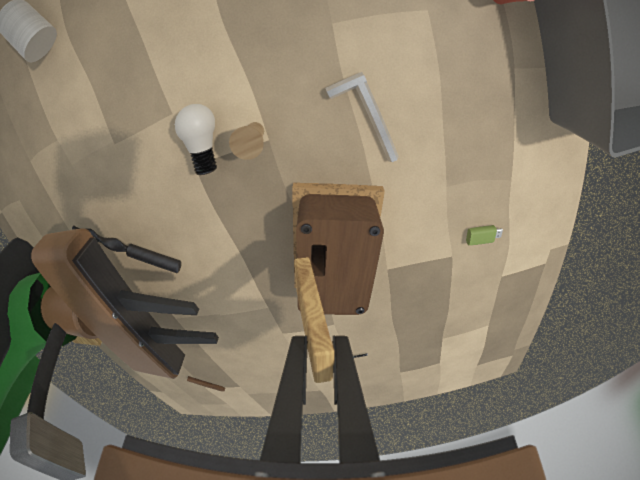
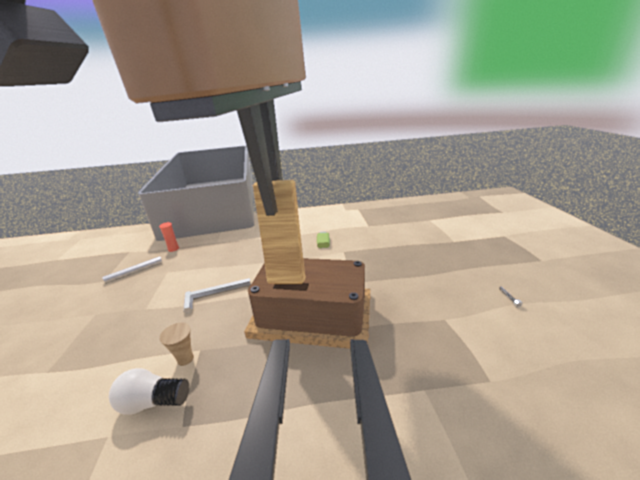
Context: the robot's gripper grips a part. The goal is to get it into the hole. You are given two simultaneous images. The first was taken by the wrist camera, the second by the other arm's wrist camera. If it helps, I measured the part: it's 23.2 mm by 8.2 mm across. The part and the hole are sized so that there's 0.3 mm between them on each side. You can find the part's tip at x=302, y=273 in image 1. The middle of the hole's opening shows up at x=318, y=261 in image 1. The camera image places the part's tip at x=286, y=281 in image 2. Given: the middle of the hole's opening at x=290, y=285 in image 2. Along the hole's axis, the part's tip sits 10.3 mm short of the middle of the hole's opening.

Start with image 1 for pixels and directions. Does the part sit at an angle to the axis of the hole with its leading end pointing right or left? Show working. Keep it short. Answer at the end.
Leading end at x=302, y=273
50 mm back along its center line: x=318, y=346
If it were straight, that would be at x=297, y=350
The difference has a component of 20.9 px right
At about 2.31 px/mm, that's 20.9 / 2.31 = 9.0 mm
Its back end leans asin(9.0 / 50) = 10° that way, so its leading end points left
Answer: left
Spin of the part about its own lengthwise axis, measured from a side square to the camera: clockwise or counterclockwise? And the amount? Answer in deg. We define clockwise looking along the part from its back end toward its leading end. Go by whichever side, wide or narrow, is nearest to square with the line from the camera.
clockwise, 7°
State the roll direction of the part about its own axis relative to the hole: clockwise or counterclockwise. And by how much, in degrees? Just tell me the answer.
counterclockwise, 2°
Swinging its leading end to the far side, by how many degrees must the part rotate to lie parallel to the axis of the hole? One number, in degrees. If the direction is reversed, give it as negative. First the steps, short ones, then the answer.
If it were straight, the part would be seen about 43° from end-on
It's seen about 40° from end-on
Its back end leans 43 - 40 = 3° to the near side, so its leading end points to the far side
Answer: -3
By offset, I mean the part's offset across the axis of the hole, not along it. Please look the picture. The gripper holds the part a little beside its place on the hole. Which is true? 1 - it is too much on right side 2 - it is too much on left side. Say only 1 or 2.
2
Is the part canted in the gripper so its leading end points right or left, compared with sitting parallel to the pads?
left
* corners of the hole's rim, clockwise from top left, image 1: x=311, y=244, x=327, y=244, x=325, y=276, x=310, y=276
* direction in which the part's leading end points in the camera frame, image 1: [-0.18, -0.54, 0.82]
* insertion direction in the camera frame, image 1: [0.00, -0.59, 0.81]
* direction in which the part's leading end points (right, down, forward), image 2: [0.08, 0.95, 0.31]
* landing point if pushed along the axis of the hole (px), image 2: x=288, y=294
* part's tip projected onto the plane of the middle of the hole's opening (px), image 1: x=303, y=261
